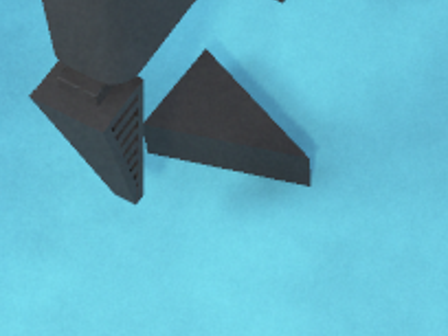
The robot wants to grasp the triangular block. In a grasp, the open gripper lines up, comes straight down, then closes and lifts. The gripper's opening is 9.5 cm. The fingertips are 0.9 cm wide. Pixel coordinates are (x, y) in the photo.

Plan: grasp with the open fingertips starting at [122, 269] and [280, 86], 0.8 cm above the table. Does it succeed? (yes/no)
yes
